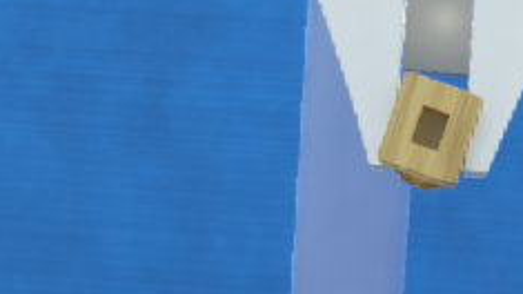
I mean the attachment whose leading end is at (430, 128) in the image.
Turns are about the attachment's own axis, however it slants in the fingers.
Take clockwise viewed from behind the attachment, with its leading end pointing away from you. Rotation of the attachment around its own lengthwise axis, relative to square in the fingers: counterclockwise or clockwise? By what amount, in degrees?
15 degrees counterclockwise

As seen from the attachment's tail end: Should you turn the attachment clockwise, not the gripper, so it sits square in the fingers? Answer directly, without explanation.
yes

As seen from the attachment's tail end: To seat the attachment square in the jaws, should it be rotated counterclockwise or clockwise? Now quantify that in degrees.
15 degrees clockwise

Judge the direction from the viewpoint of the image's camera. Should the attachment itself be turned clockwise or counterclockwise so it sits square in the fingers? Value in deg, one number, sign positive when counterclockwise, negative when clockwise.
+15
